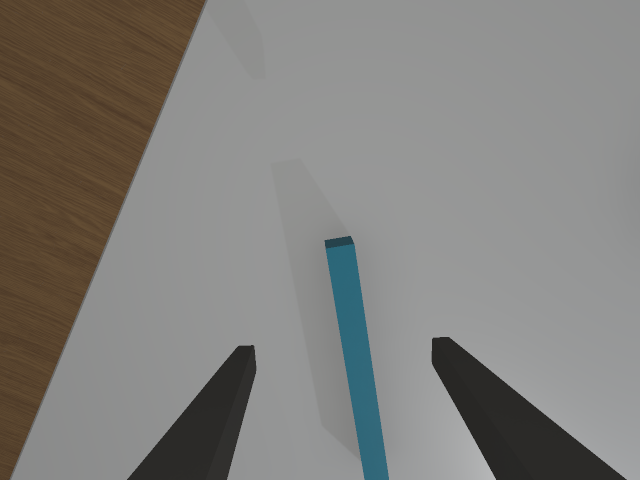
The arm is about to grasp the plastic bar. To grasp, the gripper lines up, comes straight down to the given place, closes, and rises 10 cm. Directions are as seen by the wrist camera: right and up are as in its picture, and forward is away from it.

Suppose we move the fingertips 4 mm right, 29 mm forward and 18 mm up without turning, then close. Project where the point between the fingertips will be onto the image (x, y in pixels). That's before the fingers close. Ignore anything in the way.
(347, 305)

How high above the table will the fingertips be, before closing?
27 mm

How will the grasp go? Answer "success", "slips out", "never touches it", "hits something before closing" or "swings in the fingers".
never touches it
